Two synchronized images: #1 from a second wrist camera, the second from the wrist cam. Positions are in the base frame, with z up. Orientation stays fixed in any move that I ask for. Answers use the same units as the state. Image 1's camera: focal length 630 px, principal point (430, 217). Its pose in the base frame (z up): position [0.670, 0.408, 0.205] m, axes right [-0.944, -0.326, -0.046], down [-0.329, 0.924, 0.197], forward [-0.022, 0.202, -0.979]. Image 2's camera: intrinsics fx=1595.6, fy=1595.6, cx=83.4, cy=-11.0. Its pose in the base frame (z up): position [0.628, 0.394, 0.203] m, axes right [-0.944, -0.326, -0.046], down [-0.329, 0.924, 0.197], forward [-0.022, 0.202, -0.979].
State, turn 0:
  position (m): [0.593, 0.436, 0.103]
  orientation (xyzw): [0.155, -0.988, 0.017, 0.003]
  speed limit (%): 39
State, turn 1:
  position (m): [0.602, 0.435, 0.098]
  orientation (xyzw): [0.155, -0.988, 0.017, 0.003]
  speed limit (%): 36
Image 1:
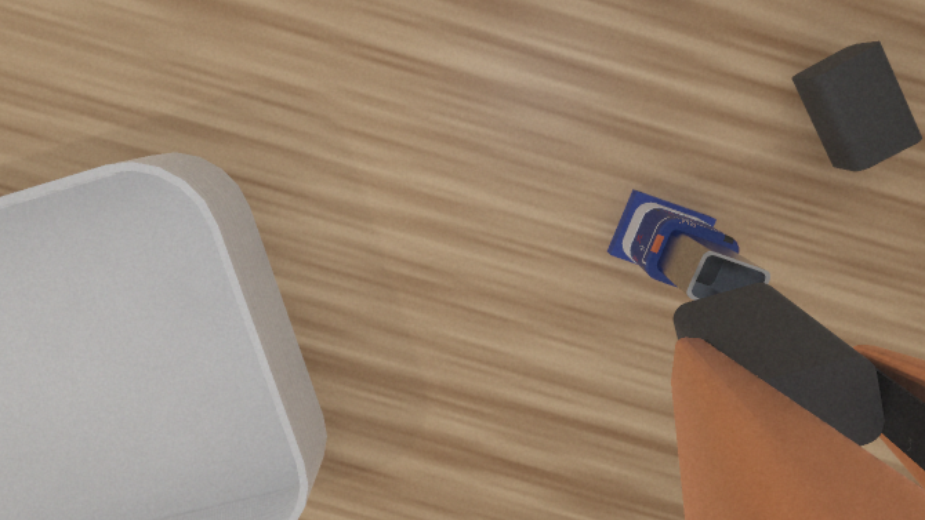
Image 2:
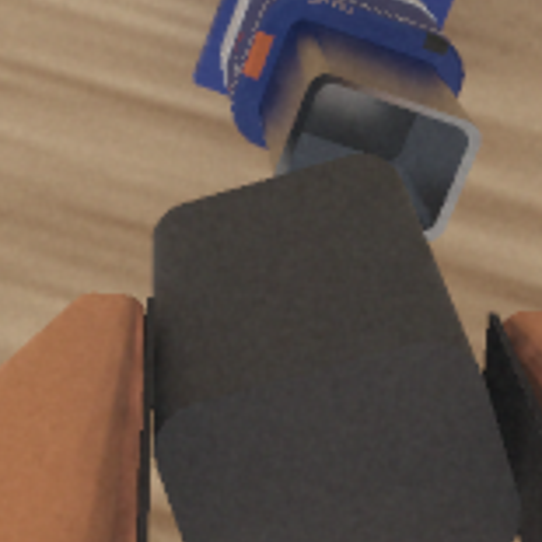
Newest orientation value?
[0.155, -0.988, 0.017, 0.003]
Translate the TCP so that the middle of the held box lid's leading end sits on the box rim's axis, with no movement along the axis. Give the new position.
[0.593, 0.430, 0.098]
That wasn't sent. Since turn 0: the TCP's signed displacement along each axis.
[0.009, -0.001, -0.005]
